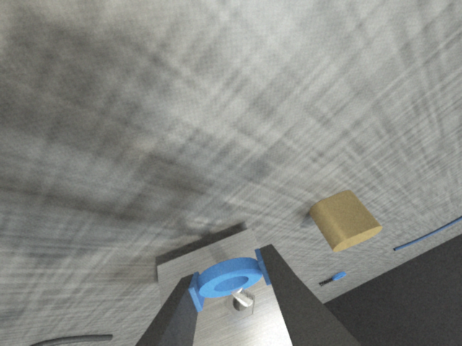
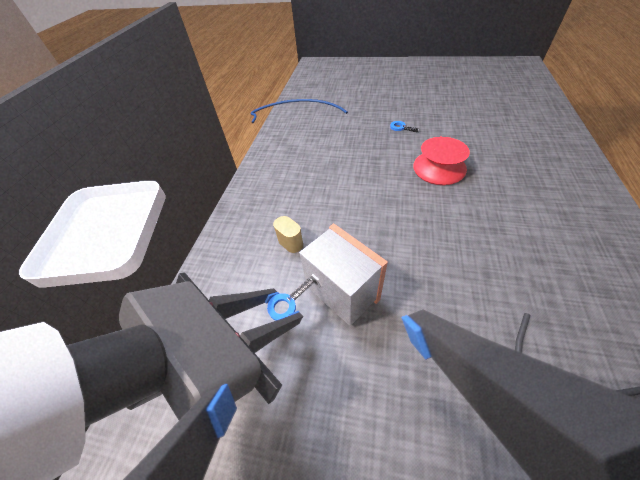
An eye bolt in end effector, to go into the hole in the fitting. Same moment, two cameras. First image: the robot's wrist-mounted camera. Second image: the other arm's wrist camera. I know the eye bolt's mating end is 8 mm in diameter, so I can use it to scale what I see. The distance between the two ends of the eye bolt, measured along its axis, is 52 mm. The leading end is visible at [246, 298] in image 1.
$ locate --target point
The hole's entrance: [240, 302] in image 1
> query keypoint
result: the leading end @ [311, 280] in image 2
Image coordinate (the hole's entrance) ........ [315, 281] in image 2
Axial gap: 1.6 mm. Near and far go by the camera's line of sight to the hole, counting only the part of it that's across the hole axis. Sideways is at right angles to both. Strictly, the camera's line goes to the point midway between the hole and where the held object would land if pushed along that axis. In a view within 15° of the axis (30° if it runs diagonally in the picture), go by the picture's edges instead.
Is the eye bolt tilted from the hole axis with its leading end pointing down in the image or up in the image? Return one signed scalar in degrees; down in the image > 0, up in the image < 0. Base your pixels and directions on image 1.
2
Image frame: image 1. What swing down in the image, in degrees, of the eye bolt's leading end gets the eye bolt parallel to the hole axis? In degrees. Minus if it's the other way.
-2
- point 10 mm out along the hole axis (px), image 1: [237, 298]
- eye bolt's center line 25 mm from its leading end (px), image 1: [236, 286]
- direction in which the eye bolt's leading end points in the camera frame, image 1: [0.22, 0.63, 0.75]
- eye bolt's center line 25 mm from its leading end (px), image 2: [292, 297]
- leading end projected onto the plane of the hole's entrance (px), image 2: [312, 279]
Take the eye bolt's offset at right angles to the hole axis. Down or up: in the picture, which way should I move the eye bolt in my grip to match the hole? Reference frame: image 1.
down
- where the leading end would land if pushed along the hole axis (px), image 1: [246, 299]
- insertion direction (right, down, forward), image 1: [0.20, 0.60, 0.77]
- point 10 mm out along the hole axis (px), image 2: [307, 288]
